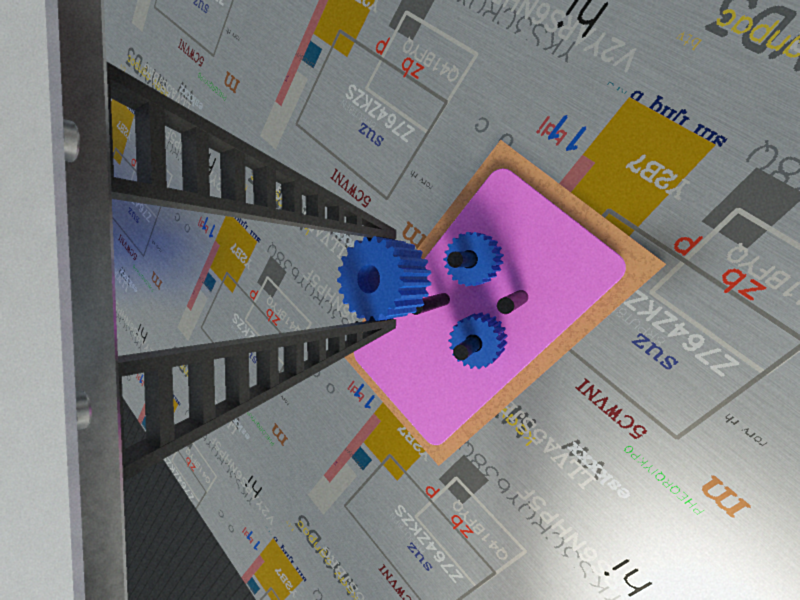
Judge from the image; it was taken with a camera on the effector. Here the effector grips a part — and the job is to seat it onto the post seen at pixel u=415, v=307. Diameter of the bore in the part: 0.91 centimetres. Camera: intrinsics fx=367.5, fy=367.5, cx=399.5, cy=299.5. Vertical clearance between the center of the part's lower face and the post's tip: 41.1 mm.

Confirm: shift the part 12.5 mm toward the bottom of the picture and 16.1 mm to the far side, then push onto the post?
No. Tilt the part's tail end 4 degrees toward the bottom of the picture and 5 degrees to the near side, pivoting on its leading end. Then make that move, and push it straight on.
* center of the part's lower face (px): (398, 279)
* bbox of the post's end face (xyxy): [408, 299, 422, 314]
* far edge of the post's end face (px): (408, 308)
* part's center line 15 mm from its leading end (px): (372, 279)
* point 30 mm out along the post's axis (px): (383, 316)
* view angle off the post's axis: 26 degrees
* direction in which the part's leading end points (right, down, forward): [0.55, -0.04, 0.83]
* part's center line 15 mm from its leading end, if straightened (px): (376, 281)
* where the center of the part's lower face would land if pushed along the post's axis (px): (441, 274)
